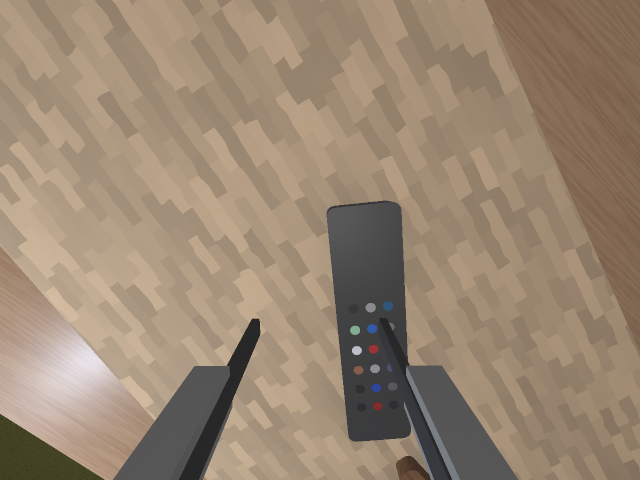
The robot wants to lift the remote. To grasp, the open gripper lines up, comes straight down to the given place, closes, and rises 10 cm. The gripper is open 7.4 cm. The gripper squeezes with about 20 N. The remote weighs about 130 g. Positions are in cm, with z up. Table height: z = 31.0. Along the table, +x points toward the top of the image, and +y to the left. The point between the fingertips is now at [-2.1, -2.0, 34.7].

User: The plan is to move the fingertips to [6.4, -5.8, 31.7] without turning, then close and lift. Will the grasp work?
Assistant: No.

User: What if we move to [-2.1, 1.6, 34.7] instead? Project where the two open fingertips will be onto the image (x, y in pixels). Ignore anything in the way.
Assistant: [202, 325] and [319, 325]

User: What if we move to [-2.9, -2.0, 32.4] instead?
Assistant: [268, 319] and [371, 319]
